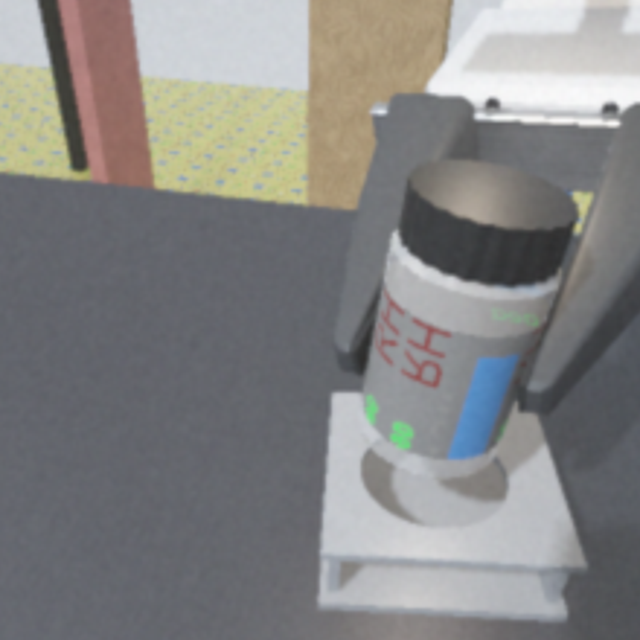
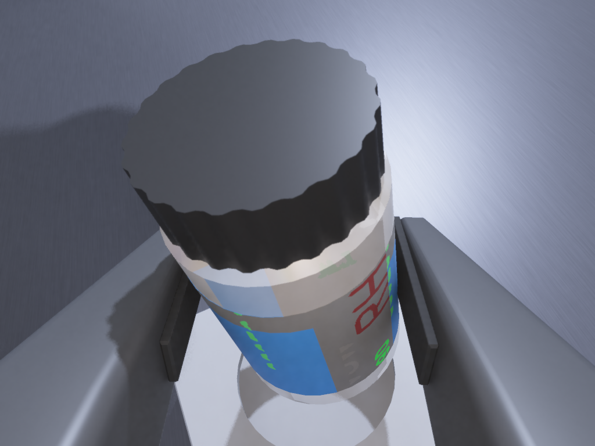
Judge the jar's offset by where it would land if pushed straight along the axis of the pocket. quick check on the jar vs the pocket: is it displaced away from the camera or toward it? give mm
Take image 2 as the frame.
away from the camera, 3 mm

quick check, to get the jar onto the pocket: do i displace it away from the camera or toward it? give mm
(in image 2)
toward the camera, 3 mm

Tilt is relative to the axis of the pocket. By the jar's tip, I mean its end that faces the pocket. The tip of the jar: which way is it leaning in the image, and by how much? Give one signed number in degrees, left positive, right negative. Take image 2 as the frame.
-5°

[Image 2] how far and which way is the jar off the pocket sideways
3 mm right
